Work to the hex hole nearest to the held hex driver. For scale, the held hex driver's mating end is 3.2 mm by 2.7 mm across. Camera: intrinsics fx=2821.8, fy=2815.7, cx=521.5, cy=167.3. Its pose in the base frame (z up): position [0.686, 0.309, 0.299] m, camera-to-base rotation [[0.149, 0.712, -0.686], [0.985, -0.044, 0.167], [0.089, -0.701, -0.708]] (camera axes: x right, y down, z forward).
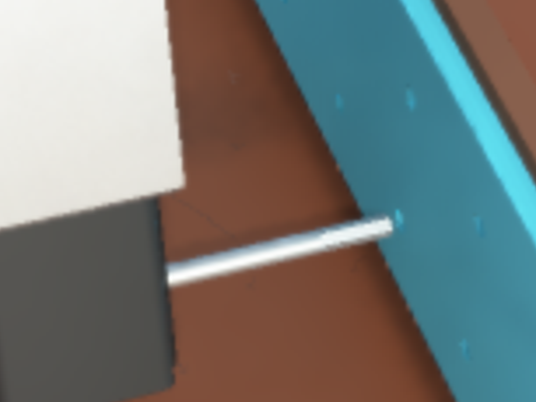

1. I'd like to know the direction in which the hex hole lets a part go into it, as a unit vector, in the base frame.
[-0.24, 0.97, 0.00]
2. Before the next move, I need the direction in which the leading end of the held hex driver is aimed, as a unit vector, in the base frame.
[-0.24, 0.97, 0.00]
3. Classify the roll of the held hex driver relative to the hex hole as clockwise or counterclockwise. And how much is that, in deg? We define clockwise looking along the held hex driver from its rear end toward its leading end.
Hard to tell from this view: probably between 2° counterclockwise and 72° counterclockwise. I'd look again from closer, or from another side.
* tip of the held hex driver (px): (389, 224)
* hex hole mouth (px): (400, 221)
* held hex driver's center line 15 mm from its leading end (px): (284, 249)
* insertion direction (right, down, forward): [0.92, -0.21, 0.33]
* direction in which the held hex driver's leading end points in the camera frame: [0.92, -0.21, 0.33]
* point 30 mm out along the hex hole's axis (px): (187, 271)
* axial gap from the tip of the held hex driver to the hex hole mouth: 1.6 mm
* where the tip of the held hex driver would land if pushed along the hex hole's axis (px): (400, 221)
